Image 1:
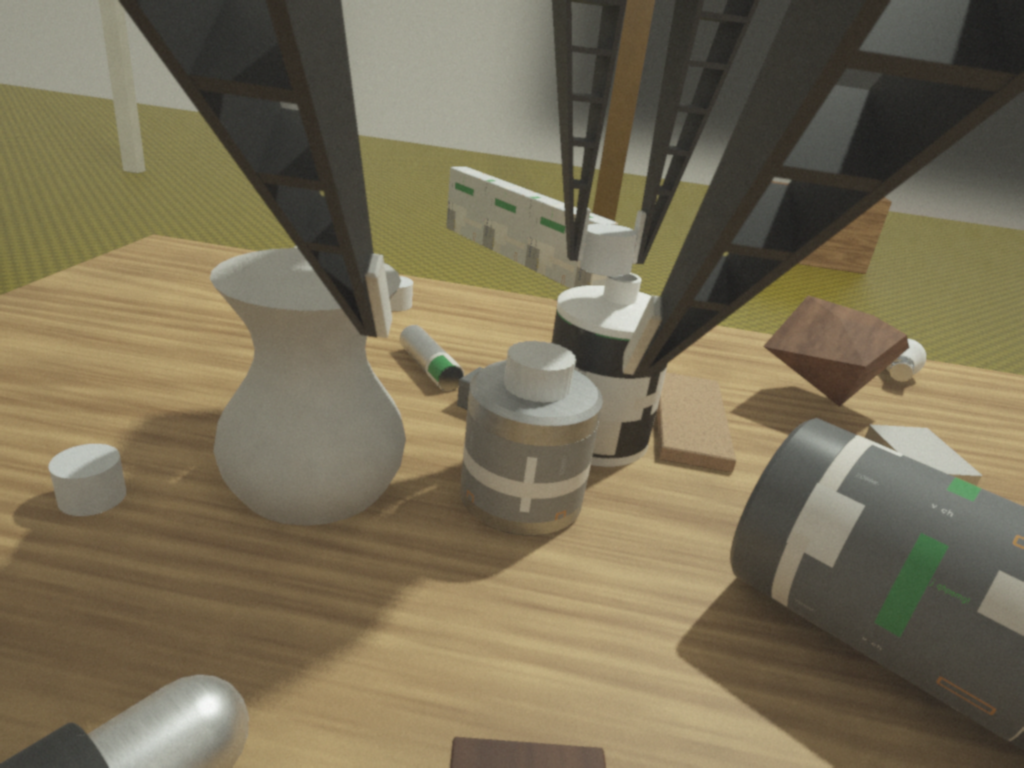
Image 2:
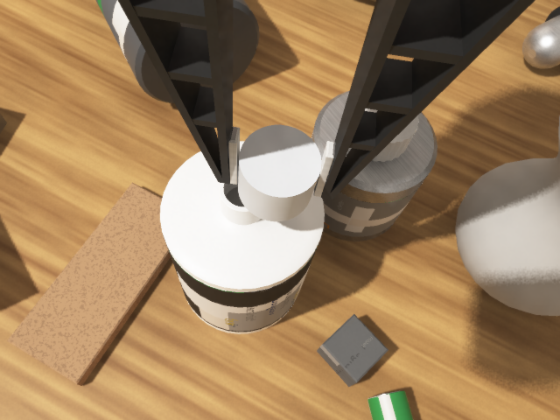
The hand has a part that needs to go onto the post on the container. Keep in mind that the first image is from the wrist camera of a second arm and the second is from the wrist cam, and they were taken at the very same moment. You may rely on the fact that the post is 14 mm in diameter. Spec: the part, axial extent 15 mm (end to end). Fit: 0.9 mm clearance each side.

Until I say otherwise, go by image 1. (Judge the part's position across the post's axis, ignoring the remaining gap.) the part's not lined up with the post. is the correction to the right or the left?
to the right
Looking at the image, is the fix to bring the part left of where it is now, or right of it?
The fix is to bring it right.
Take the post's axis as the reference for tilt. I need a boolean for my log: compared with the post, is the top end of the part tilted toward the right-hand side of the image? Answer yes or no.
no
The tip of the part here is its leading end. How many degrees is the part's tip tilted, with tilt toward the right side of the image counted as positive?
2°
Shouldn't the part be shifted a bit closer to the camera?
No
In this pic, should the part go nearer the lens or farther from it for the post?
Farther
